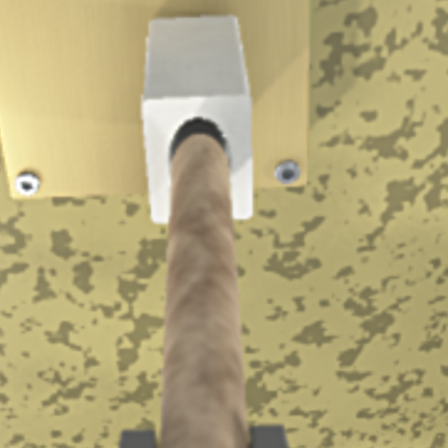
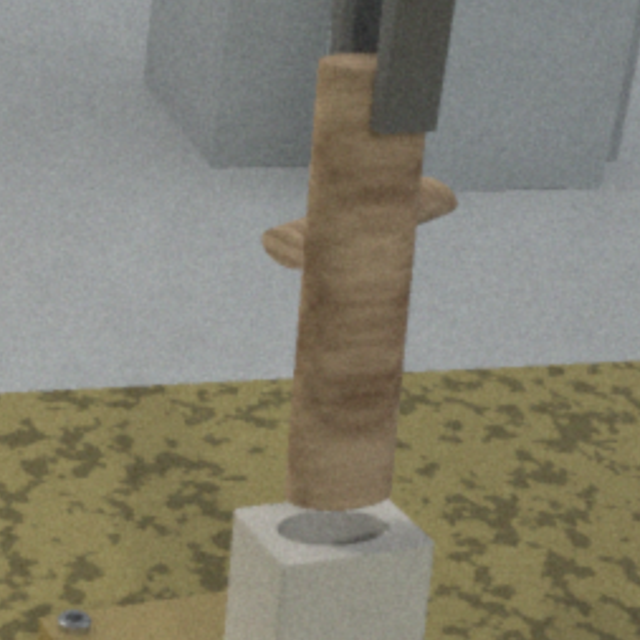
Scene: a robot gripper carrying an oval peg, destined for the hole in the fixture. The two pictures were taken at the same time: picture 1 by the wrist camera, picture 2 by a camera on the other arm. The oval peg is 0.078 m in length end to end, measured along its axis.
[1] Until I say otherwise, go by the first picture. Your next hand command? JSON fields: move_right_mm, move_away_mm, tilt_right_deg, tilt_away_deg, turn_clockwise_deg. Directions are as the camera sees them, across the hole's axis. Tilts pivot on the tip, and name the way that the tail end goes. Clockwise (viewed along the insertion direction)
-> {"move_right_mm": -0.1, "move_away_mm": 0.2, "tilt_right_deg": 1, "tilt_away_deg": 0, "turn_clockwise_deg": -1}
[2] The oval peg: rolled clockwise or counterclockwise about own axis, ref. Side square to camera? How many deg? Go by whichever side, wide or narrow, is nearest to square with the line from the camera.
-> counterclockwise, 1 deg
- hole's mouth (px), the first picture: [199, 162]
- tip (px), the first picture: [200, 178]
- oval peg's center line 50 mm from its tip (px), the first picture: [203, 362]
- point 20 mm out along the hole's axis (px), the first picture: [201, 219]
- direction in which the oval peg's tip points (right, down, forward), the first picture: [0.01, -0.46, 0.89]
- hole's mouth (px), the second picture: [333, 526]
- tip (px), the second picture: [337, 494]
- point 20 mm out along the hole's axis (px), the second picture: [343, 422]
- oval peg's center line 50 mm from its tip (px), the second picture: [361, 221]
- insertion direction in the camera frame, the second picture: [-0.06, 0.96, 0.28]
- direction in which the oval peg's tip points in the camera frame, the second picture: [-0.05, 0.96, 0.26]
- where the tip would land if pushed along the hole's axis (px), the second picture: [334, 527]
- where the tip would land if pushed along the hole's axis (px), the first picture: [199, 161]
